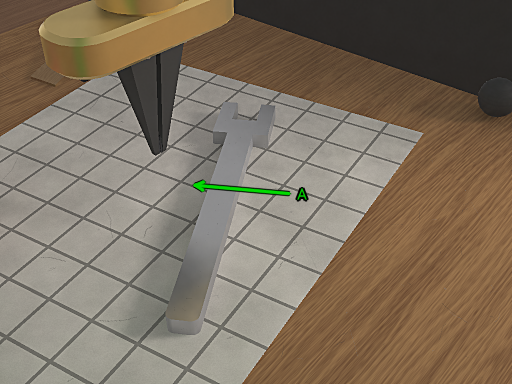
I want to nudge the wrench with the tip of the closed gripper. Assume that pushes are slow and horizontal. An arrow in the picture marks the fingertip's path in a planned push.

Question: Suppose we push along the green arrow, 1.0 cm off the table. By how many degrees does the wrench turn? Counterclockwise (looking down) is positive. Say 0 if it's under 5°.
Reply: -17
